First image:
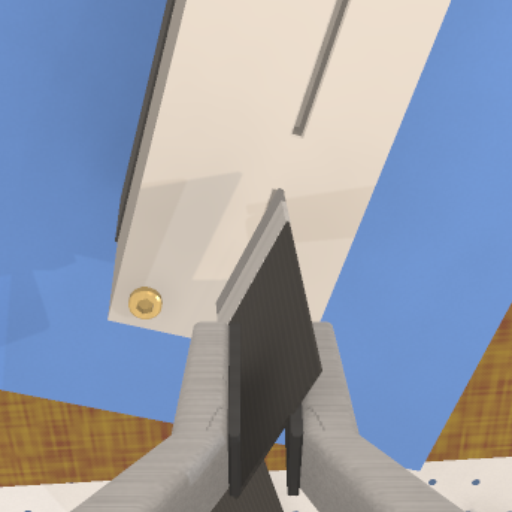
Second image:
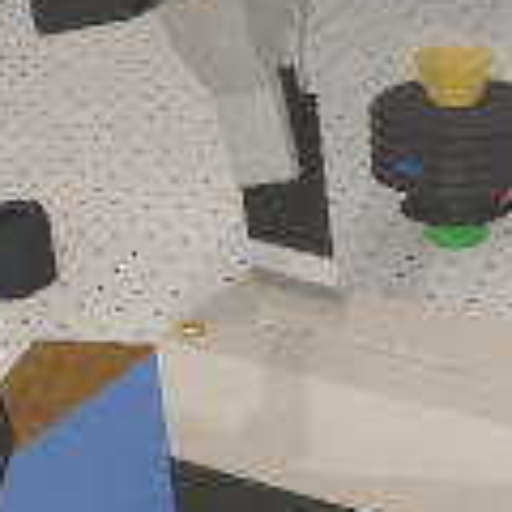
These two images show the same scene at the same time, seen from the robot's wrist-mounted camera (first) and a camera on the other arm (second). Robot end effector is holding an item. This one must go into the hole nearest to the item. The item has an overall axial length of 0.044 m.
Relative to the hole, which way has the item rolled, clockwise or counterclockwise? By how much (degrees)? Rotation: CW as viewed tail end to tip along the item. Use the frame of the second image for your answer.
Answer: 9° clockwise
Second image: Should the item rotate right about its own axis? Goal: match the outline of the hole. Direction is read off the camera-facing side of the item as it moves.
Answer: Yes
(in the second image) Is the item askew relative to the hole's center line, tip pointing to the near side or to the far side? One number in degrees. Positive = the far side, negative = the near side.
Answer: 0
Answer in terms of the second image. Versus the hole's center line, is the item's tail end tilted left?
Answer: Yes
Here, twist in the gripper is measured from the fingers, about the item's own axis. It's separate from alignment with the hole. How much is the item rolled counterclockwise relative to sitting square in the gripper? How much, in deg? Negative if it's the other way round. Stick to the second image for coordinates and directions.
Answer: -26
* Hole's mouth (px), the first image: (256, 254)
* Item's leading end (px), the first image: (248, 248)
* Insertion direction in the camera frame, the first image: [-0.05, -0.60, 0.80]
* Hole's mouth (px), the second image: (272, 325)
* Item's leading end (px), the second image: (295, 292)
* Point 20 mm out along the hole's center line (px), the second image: (265, 236)
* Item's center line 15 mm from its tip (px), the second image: (287, 225)
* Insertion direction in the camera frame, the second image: [0.00, 0.85, 0.52]
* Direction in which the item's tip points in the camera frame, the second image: [0.05, 0.84, 0.53]
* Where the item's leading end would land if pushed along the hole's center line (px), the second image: (297, 323)
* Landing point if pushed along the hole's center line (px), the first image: (245, 227)
